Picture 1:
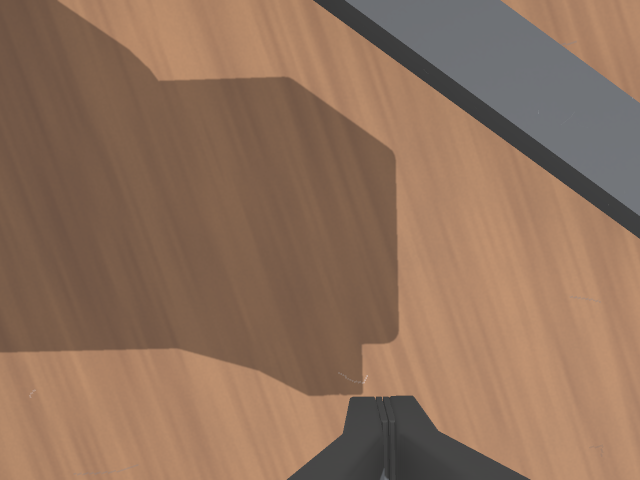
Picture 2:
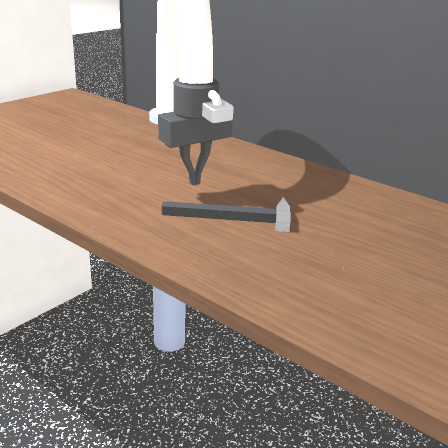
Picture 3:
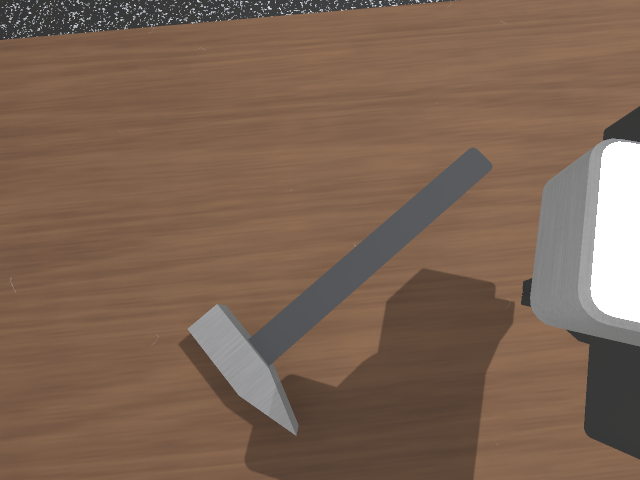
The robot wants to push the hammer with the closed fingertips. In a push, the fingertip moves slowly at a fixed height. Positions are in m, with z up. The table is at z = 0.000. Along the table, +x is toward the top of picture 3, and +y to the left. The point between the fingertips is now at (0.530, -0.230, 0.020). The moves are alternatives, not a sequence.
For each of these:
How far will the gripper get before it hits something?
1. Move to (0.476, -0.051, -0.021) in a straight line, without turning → About 0.094 m
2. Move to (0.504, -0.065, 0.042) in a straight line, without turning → All the way
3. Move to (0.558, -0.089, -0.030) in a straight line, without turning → About 0.062 m
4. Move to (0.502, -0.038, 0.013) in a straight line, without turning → About 0.116 m
